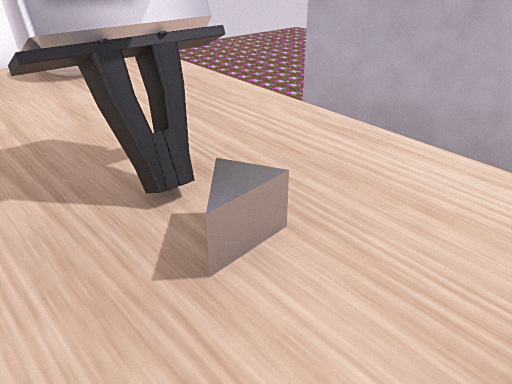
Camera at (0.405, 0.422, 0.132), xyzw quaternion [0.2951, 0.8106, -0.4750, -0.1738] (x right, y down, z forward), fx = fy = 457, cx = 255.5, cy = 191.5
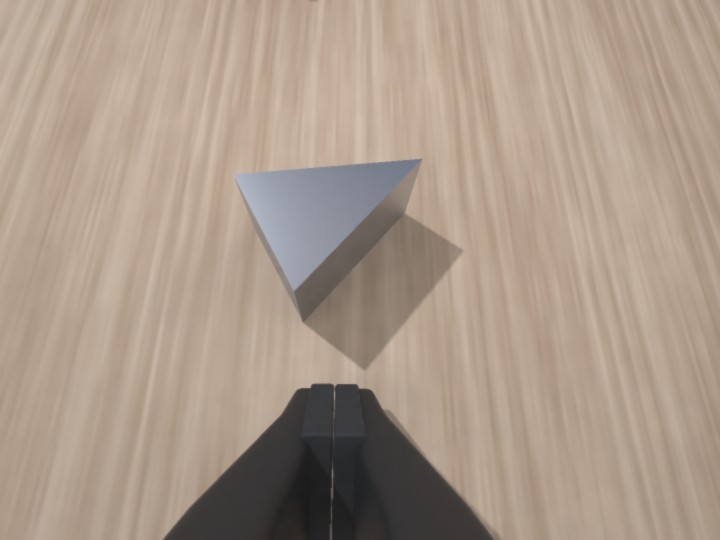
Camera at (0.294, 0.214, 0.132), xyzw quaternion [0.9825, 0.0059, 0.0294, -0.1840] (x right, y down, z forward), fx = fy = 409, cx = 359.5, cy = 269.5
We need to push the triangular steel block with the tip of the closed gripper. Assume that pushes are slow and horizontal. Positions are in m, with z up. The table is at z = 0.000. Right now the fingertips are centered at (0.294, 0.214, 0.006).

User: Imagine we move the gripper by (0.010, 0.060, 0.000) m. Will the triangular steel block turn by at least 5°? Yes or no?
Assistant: Yes
